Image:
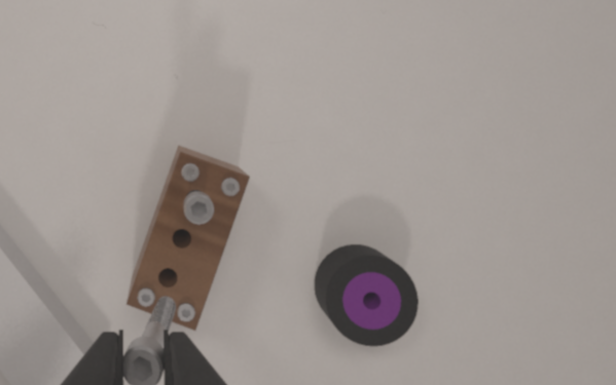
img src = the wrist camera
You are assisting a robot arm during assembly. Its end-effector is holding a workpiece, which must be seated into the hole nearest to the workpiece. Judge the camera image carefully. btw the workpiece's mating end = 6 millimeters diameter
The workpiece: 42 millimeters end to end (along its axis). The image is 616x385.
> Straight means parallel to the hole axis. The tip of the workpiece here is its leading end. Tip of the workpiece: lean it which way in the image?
Left
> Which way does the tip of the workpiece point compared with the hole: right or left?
Right
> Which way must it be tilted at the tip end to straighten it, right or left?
left
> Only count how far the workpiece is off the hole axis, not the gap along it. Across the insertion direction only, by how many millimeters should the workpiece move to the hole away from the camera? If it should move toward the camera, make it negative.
-1.1 mm
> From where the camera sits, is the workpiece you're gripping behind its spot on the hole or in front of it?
Behind
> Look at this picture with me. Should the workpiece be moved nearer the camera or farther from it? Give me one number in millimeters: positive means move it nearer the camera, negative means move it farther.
+1.1 mm
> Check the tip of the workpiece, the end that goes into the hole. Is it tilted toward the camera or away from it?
Away from it
